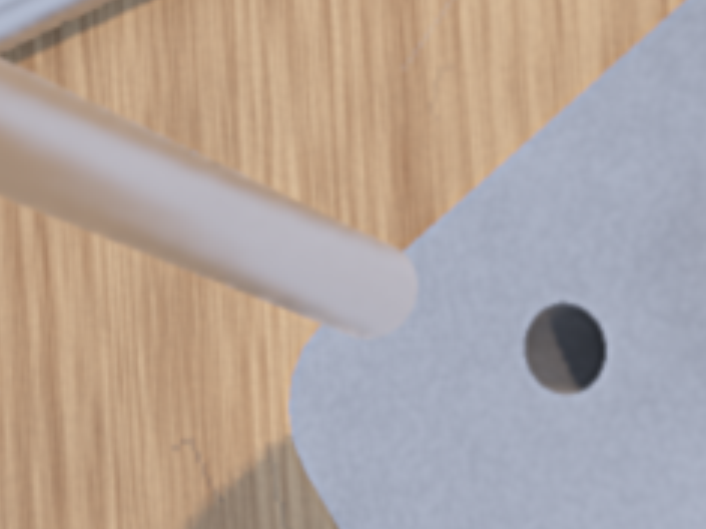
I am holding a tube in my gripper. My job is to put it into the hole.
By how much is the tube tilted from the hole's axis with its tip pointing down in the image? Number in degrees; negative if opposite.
11

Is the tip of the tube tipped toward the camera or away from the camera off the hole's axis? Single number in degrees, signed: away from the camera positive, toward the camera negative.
12

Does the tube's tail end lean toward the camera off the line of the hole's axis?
Yes

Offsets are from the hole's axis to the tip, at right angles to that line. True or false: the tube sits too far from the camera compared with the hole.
False

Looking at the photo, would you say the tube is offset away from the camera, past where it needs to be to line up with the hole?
No

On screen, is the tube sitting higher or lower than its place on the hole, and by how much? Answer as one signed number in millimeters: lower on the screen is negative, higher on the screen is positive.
+4.9 mm

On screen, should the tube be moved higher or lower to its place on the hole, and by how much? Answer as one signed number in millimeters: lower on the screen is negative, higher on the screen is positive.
-4.9 mm
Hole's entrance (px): [564, 348]
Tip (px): [370, 290]
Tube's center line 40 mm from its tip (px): [78, 162]
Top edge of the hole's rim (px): [562, 302]
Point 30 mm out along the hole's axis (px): [324, 361]
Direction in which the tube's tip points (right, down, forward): [0.63, 0.20, 0.76]
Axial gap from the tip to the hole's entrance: 26.4 mm
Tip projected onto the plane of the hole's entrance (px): [578, 285]
